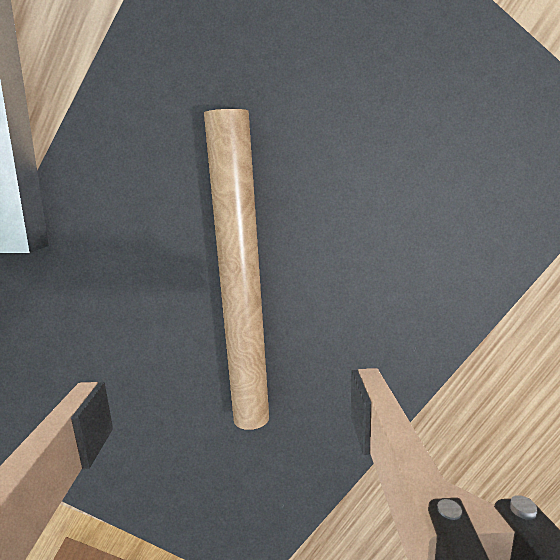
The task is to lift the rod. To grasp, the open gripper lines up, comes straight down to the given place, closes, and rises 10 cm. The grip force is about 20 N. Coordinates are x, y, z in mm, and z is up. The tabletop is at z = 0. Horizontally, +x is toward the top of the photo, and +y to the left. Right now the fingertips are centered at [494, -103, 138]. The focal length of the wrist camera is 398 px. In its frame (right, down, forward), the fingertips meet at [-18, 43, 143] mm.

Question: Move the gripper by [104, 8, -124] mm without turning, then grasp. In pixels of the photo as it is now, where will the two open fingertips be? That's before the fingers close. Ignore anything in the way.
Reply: [156, 128] and [304, 121]

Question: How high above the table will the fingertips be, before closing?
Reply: 14 mm

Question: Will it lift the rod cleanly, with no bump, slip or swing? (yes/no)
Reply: yes
